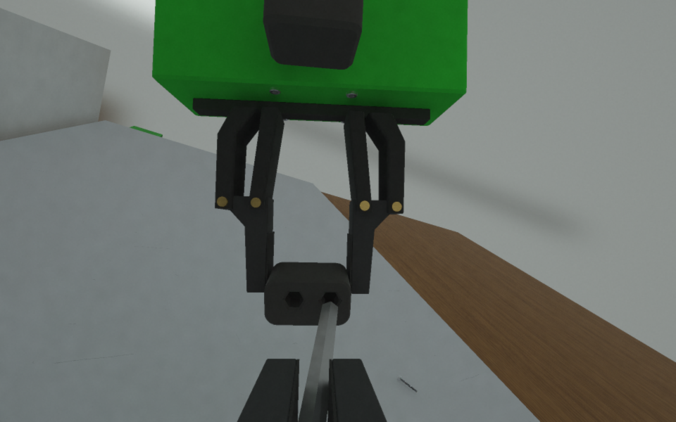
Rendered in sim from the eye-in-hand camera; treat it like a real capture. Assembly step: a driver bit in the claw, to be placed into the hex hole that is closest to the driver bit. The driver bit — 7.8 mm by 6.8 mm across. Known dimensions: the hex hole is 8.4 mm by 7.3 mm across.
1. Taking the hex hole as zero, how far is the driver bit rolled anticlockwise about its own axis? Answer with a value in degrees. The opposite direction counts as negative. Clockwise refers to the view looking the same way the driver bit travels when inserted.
23

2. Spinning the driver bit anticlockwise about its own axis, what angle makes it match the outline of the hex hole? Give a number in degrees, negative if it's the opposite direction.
-23

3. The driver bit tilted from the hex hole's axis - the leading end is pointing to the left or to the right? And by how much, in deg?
right, 6 degrees

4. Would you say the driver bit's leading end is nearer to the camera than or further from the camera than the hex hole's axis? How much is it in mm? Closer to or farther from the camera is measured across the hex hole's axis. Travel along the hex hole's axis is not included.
further, 2.0 mm

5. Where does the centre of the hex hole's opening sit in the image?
[330, 300]

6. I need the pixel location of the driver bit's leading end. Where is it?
[329, 309]

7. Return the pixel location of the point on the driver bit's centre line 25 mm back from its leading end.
[324, 343]

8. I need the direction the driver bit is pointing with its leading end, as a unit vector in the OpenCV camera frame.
[0.05, -0.18, 0.98]

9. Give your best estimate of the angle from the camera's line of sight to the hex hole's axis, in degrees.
26 degrees

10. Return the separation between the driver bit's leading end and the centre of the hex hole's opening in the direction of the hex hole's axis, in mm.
3.7 mm

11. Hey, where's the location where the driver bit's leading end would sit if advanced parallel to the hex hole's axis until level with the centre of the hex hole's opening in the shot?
[329, 305]
